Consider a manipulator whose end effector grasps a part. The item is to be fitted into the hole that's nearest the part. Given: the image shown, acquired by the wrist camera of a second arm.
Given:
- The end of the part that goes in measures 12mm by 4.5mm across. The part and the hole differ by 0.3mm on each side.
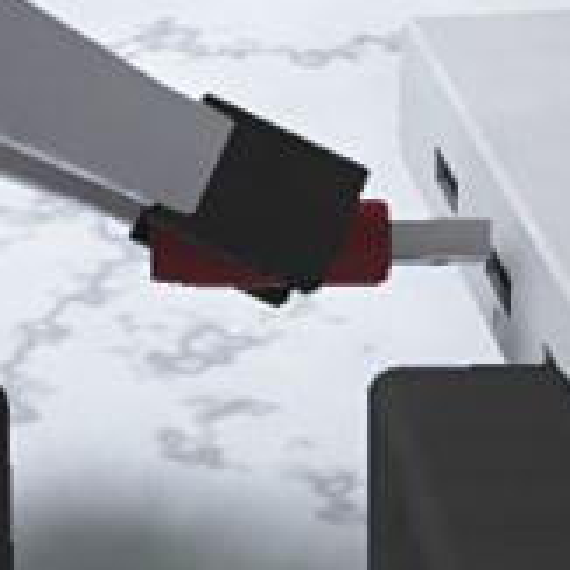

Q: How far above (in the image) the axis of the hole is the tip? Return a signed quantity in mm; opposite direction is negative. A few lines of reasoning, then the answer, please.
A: Tip at [484, 242], hole at [497, 275]
Gap along the axis ≈ 2.4 mm
Pushed straight in, it lands at [504, 240]
Its miss has a component of 34.6 px up in the image
Scale that way ≈ 8.38 px/mm
Offset = 34.6 / 8.38 = 4.1 mm
Answer: +4.1

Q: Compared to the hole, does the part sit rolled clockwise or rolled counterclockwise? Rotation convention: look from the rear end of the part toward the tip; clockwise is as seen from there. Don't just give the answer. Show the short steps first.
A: Across its tip, its midline runs from [483, 223] to [485, 261]
Matched to the hole, that would run from [485, 225] to [483, 258]
So it's rolled about 32° counterclockwise
Answer: counterclockwise

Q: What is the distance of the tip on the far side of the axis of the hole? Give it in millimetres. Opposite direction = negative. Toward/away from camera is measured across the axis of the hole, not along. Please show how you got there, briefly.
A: Tip at [484, 242], hole at [497, 275]
Gap along the axis ≈ 2.4 mm
Pushed straight in, it lands at [504, 240]
Its miss has a component of 9.7 px closer to the camera
Scale that way ≈ 2.03 px/mm
Offset = 9.7 / 2.03 = 4.8 mm
Answer: -4.8

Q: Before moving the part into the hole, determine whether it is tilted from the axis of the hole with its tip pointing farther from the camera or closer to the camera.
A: closer

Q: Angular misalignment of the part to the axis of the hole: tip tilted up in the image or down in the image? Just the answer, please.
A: down

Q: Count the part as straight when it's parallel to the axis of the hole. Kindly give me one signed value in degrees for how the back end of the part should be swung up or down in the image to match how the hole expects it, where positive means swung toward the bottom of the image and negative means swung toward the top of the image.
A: +3°
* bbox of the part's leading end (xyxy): [476, 218, 492, 264]
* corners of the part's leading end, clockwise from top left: [476, 227], [491, 218], [492, 257], [477, 264]
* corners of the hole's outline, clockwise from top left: [485, 233], [511, 281], [509, 319], [483, 270]
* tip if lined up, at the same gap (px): [477, 277]
